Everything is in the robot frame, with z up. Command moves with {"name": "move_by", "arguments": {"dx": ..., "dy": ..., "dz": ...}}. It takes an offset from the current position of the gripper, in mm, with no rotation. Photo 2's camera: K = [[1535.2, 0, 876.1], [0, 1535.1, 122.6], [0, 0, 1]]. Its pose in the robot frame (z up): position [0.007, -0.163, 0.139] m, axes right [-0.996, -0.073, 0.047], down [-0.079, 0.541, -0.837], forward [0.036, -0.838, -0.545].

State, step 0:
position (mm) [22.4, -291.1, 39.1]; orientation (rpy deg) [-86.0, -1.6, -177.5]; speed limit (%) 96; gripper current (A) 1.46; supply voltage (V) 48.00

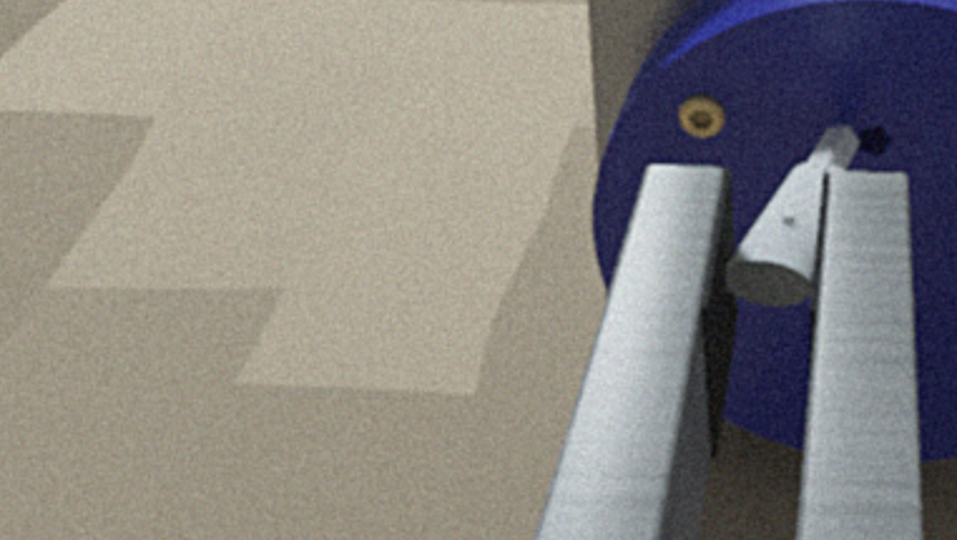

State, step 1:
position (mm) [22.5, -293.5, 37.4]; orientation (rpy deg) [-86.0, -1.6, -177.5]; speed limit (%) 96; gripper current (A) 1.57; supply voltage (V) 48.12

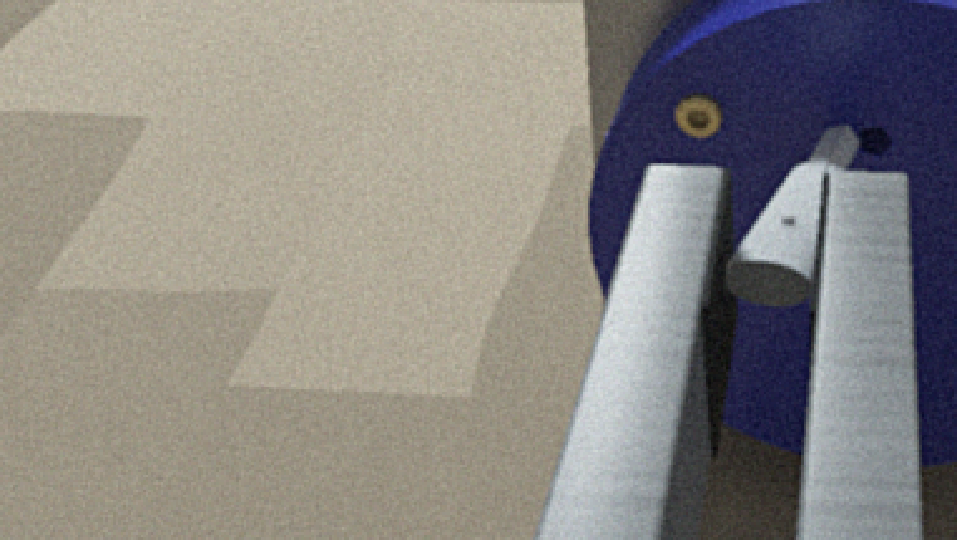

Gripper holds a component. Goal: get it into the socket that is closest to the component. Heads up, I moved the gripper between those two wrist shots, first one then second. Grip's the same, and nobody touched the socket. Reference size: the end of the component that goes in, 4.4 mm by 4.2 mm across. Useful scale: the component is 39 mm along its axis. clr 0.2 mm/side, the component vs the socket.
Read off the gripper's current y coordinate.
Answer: -293.5
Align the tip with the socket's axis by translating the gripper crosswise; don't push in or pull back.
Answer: {"name": "move_by", "arguments": {"dx": -4.0, "dy": 0.0, "dz": -0.4}}
